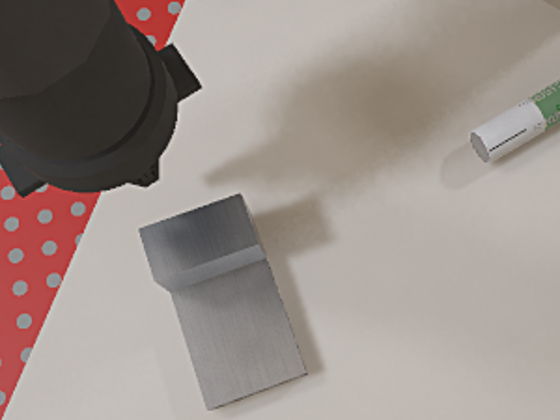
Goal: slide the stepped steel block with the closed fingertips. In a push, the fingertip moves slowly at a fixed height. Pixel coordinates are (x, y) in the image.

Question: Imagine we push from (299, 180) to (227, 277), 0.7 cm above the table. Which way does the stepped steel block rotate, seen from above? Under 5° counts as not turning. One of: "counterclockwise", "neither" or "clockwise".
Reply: counterclockwise
